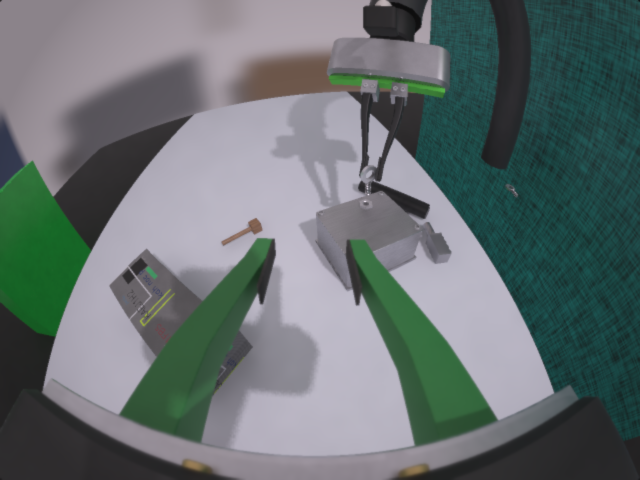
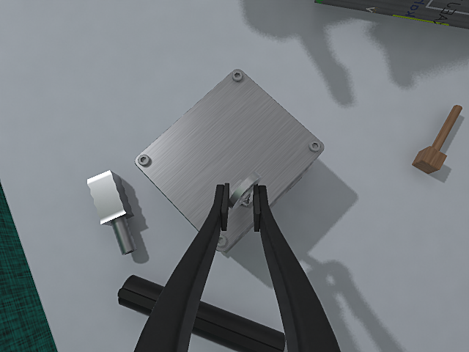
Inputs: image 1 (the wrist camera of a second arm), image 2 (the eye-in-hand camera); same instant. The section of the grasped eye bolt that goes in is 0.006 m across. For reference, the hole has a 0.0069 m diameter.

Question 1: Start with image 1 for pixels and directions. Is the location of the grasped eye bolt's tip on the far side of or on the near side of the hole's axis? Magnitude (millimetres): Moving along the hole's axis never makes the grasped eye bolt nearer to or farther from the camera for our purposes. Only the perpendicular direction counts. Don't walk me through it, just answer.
Far side, 6.1 mm
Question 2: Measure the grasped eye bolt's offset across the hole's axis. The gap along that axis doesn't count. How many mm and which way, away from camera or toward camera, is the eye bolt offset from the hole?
6.1 mm away from the camera.
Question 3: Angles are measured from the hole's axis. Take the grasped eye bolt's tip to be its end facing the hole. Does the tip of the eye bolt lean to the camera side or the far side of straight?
It leans to the far side, by 2°.
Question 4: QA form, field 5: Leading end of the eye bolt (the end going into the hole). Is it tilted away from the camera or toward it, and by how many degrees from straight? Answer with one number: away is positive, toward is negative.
2°
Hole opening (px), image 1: (365, 203)
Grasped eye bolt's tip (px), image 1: (367, 193)
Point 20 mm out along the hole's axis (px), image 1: (367, 188)
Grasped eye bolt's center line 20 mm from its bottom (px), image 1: (368, 178)
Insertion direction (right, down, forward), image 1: [0.05, 0.69, 0.72]
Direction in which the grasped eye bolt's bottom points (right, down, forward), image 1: [0.06, 0.67, 0.74]
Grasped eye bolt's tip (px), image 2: (243, 200)
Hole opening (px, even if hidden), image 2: (243, 192)
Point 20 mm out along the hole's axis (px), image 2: (243, 185)
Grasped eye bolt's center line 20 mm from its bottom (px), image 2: (244, 193)
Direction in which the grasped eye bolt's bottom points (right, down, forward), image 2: [0.02, 0.26, 0.97]
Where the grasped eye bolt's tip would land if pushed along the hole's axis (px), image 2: (243, 203)
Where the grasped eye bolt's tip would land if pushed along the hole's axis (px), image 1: (367, 200)
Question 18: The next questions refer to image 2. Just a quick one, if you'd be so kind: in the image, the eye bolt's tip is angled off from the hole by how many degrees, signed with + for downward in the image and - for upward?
+2°
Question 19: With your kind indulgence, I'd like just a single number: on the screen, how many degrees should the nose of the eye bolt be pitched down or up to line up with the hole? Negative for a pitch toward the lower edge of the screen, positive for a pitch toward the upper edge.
+2°
